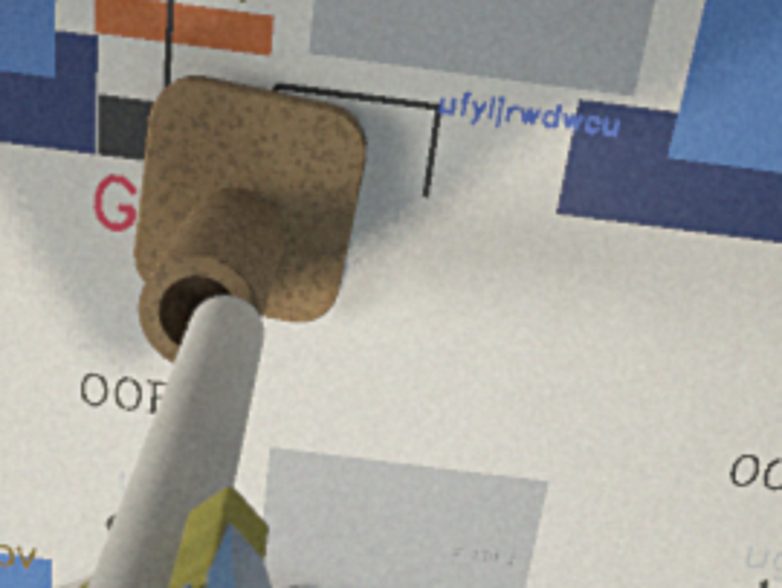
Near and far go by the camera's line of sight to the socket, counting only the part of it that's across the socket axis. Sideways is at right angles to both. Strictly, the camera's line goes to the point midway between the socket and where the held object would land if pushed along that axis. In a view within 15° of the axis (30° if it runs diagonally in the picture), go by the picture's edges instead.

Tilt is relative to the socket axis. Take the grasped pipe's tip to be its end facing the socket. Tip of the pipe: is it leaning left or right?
Left.

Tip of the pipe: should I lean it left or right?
Right.
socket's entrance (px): (198,315)
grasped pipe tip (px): (227,332)
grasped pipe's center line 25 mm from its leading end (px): (213,381)
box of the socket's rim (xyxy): [158, 275, 239, 353]
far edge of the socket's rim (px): (184,349)
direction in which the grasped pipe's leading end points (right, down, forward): [0.00, -0.44, 0.90]
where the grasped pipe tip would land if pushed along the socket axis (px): (230,324)
